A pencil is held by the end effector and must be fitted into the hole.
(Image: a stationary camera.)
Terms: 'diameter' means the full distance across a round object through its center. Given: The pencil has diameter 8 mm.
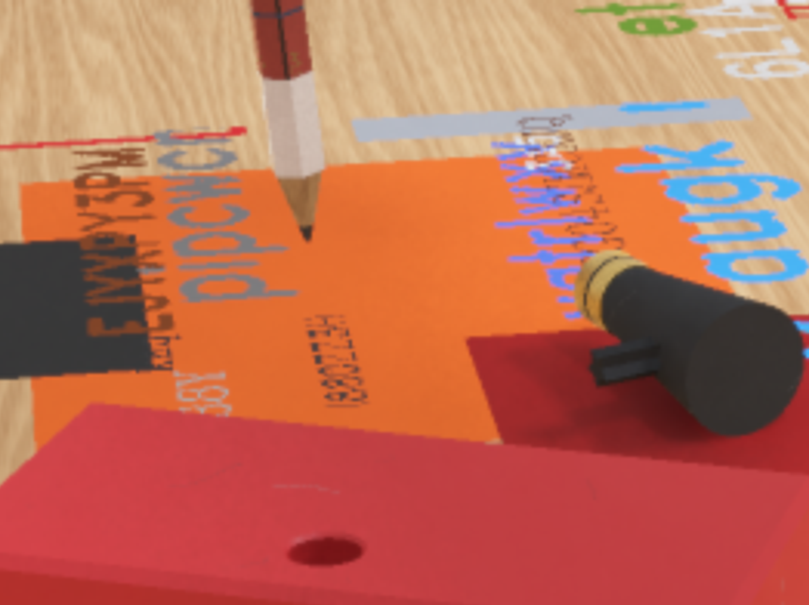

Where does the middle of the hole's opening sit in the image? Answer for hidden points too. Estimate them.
(325, 548)

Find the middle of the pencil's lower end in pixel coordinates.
(308, 241)

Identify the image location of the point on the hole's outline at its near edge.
(325, 564)

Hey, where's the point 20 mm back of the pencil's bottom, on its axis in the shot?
(290, 107)

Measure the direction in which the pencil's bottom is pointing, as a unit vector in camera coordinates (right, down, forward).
[0.06, 0.84, 0.54]

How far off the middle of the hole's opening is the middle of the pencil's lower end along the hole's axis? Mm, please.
1.4 mm

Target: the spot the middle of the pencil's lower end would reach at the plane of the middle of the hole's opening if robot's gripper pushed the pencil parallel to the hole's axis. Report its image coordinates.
(308, 250)

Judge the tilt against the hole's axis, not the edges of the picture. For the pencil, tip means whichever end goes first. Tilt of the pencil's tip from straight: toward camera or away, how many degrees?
Away, 5°

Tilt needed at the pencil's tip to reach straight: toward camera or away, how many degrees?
Toward, 5°

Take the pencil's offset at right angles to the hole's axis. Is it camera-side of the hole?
No.

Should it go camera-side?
Yes.

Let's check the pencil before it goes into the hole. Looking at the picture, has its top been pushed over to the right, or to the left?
Left
